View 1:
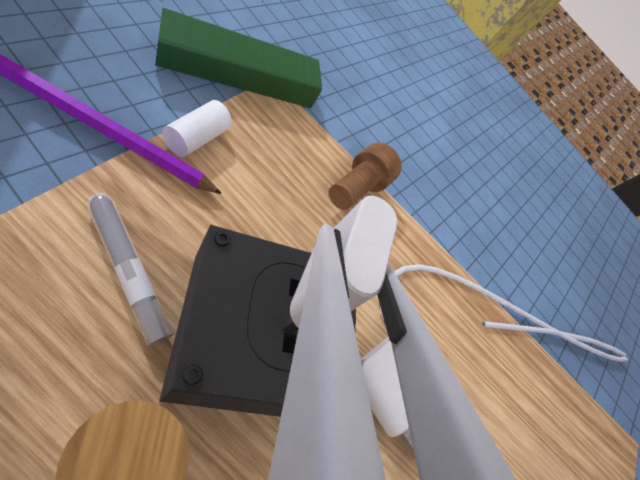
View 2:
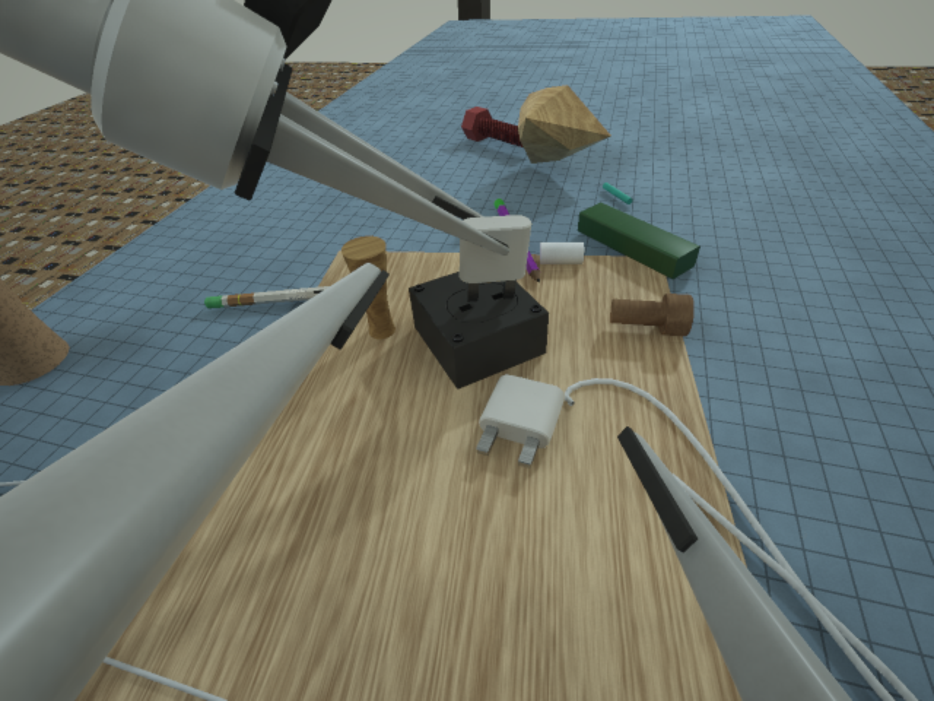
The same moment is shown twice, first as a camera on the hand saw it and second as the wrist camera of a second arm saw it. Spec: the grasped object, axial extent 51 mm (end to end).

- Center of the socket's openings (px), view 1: [292, 314]
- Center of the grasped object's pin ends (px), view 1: [298, 302]
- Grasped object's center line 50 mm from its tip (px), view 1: [371, 241]
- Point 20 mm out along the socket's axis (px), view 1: [314, 298]
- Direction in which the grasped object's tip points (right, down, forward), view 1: [-0.48, 0.47, 0.74]
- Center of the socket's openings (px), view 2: [482, 301]
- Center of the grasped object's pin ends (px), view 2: [490, 298]
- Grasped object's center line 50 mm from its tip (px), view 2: [496, 223]
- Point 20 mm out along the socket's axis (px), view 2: [480, 273]
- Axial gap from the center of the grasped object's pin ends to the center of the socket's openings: 1.3 mm
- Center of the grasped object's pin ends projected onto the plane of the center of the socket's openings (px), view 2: [490, 300]
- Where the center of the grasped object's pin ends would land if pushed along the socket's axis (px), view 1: [296, 303]
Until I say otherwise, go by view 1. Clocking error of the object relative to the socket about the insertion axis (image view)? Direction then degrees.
CW 17 deg
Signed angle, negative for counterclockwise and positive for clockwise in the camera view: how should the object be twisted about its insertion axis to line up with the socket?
-17°
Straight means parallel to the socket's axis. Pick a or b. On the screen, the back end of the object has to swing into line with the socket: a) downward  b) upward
a
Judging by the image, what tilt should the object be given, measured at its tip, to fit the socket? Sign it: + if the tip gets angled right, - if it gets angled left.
3°
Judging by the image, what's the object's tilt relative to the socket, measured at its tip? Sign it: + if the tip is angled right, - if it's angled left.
-3°
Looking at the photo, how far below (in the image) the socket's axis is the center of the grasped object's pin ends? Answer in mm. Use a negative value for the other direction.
-4.9
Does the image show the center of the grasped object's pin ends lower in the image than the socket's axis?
No
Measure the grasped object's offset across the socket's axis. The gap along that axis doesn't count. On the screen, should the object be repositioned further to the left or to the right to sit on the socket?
It should be repositioned further to the left.
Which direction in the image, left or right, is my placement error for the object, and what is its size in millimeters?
Right, 1.6 mm
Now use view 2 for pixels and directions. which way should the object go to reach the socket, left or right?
left
